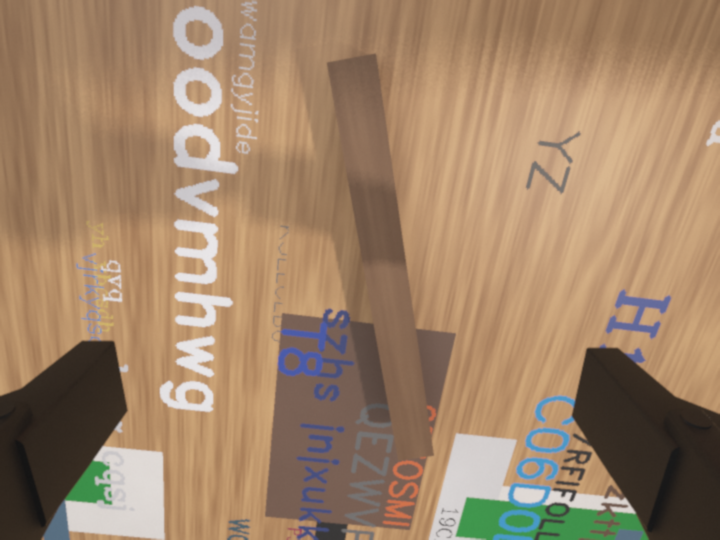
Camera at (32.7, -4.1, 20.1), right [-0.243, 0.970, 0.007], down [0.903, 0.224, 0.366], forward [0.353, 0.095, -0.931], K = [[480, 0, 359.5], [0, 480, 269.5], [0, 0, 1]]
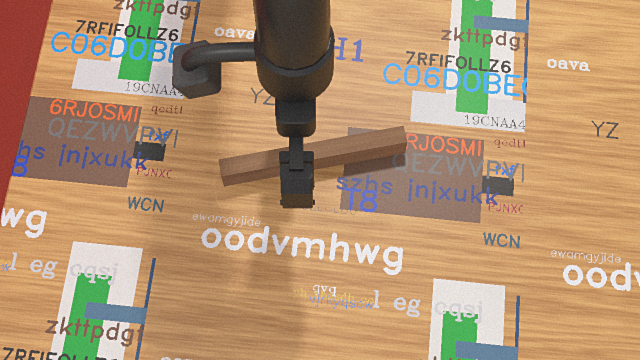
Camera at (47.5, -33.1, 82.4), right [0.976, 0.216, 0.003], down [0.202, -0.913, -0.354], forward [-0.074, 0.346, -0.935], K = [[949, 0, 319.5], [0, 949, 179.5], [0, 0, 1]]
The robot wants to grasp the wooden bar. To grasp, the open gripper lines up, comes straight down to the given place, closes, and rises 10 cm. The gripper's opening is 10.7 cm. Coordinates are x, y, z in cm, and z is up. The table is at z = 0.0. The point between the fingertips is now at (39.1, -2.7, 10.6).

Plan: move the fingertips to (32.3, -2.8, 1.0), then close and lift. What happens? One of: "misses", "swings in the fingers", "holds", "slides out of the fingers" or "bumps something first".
holds
